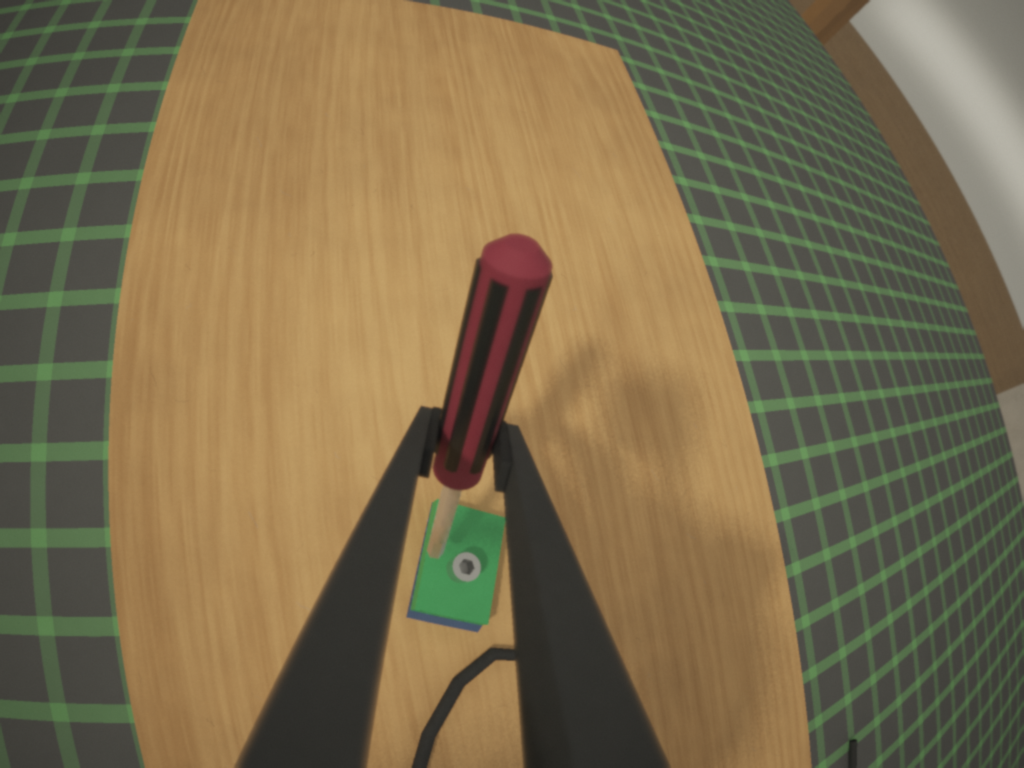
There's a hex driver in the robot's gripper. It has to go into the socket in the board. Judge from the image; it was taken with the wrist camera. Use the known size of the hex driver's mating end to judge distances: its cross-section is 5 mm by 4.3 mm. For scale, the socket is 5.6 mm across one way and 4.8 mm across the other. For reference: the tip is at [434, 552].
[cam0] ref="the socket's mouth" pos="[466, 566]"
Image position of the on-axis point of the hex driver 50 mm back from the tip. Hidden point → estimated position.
[462, 452]
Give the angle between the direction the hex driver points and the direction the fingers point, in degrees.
63.4°
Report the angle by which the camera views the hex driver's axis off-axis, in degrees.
28.4°
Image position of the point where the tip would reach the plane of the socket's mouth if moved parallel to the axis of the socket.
[428, 555]
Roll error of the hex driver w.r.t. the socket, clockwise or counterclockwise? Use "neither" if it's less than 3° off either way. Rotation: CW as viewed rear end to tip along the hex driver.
neither
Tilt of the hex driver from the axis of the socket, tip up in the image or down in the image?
Down
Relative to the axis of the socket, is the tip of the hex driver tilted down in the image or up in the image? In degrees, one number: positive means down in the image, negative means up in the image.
20.9
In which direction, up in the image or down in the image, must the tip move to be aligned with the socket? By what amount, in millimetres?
Down, 8 mm
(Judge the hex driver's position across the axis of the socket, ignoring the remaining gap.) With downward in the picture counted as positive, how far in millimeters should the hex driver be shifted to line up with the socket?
+8 mm
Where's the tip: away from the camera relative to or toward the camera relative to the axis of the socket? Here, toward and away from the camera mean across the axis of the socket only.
Toward
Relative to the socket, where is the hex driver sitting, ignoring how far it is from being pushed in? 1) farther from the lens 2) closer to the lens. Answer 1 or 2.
2
